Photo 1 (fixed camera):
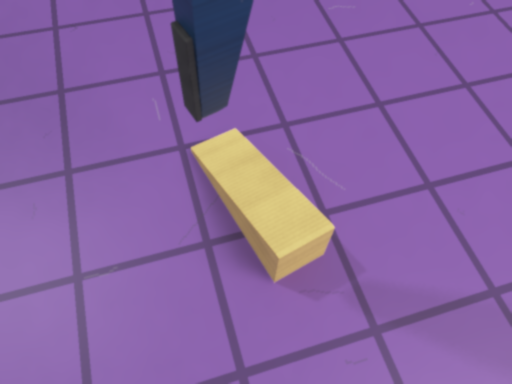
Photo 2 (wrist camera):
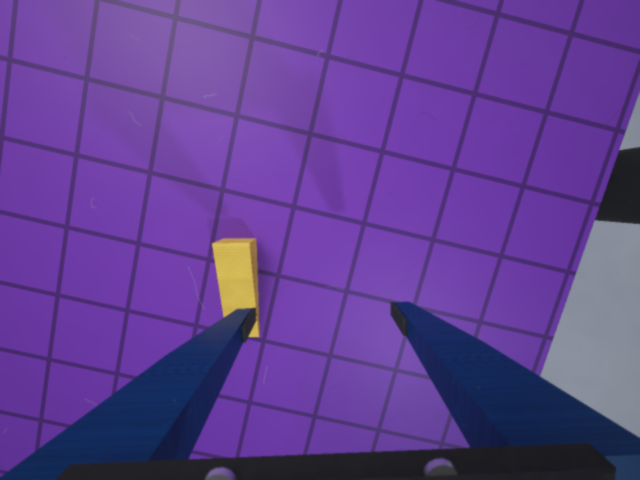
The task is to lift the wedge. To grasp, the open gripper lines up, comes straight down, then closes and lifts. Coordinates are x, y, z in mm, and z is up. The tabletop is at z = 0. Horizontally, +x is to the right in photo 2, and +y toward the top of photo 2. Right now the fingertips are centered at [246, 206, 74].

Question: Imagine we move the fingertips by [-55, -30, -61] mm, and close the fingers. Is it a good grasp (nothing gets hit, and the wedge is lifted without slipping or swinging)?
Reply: No.

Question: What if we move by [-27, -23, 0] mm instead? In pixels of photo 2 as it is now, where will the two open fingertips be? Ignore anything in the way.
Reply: [201, 360] and [333, 355]

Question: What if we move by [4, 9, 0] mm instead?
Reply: [264, 295] and [399, 289]

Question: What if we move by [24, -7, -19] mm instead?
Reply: [307, 313] and [426, 308]

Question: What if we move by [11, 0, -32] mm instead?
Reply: [285, 293] and [396, 288]
